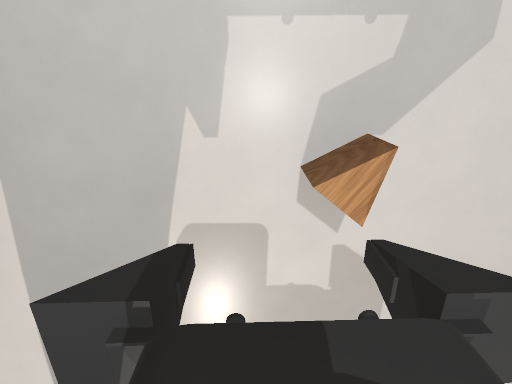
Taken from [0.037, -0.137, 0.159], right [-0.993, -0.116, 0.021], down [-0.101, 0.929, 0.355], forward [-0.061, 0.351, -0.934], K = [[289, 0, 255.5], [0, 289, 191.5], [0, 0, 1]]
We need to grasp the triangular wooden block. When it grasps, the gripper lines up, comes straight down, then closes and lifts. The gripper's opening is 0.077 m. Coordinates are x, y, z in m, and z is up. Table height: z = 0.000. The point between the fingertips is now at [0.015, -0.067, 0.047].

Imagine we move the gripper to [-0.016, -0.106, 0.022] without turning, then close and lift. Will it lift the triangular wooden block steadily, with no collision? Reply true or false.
true
